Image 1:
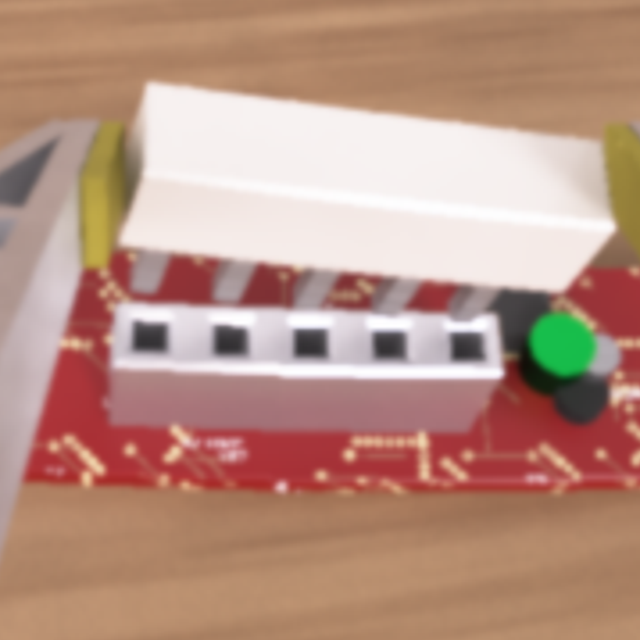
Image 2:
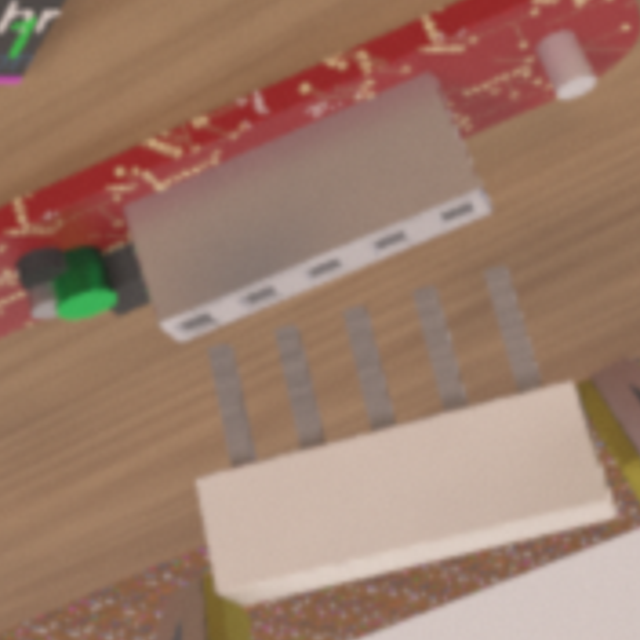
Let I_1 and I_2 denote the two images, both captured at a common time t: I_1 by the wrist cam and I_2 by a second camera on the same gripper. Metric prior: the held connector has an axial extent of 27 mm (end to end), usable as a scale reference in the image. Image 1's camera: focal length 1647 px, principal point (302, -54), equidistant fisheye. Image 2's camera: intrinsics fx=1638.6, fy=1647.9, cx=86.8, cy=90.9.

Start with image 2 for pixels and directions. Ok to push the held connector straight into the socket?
Not yet. Tilt the held connector's tail end 6.3° right, pivoting on its leading end. Move the held connector 2 mm left and 2 mm toward the camera. Then slide it straight in.
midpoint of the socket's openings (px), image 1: (311, 339)
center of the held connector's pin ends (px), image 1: (305, 299)
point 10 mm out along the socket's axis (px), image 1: (327, 294)
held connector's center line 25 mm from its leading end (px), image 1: (379, 170)
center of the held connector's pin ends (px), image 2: (355, 310)
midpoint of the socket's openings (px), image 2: (325, 270)
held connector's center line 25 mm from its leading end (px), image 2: (410, 534)
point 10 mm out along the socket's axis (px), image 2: (355, 352)
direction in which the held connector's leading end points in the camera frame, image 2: [-0.15, -0.87, 0.47]
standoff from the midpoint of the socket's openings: 5 mm
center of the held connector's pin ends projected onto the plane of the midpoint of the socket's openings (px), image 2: (340, 271)
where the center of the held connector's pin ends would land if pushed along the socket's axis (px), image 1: (298, 321)
